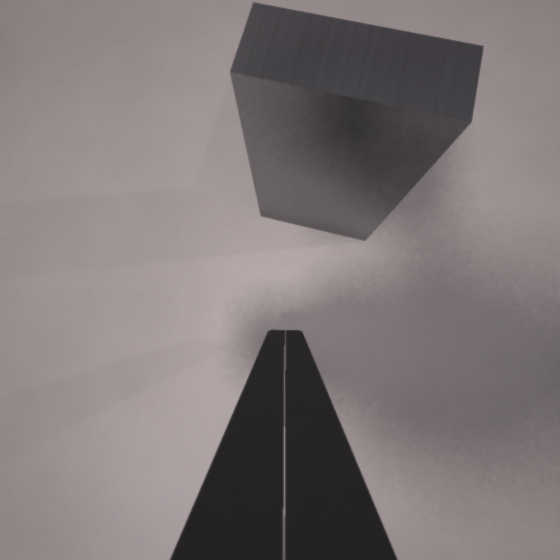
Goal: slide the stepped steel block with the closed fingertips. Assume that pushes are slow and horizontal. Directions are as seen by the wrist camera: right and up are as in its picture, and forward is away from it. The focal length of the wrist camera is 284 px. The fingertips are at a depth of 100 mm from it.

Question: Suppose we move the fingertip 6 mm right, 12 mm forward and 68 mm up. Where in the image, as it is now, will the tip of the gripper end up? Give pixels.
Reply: (300, 154)

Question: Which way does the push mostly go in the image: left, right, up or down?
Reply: up

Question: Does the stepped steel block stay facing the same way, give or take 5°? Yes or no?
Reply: No
